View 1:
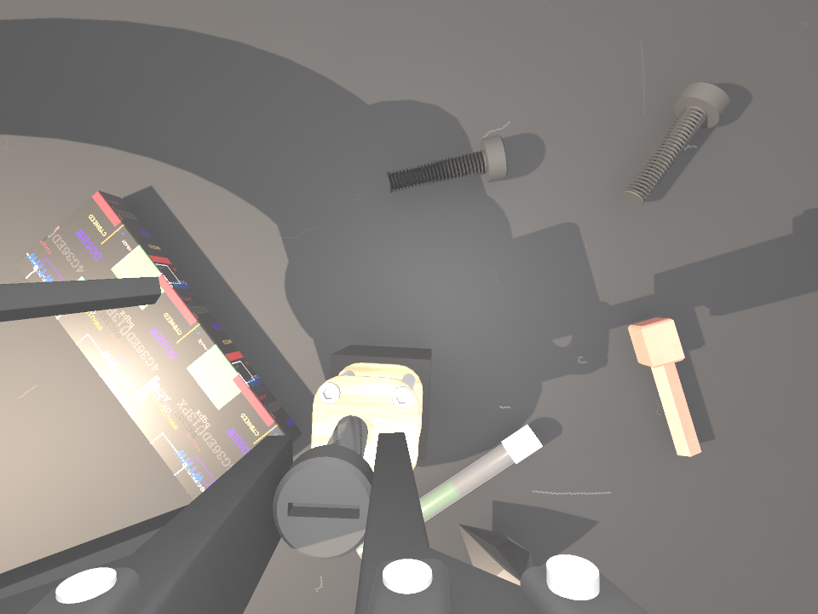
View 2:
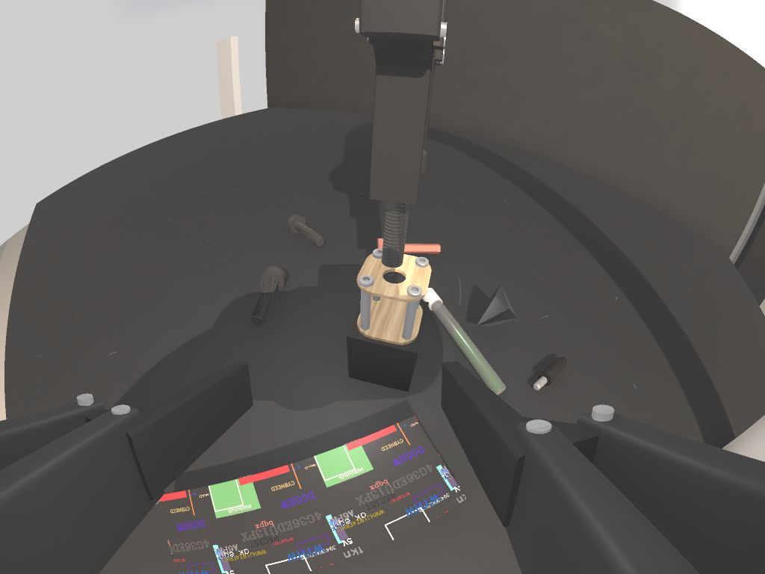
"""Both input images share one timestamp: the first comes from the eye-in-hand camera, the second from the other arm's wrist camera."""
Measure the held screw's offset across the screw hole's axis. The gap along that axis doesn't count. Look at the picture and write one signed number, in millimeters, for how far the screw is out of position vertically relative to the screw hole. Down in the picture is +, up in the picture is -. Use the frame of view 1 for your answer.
-1.7 mm

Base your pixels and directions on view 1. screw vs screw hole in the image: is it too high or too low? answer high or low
high

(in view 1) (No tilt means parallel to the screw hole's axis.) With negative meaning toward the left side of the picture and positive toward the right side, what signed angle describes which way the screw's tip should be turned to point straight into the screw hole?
+5°

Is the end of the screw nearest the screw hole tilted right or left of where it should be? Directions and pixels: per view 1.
left
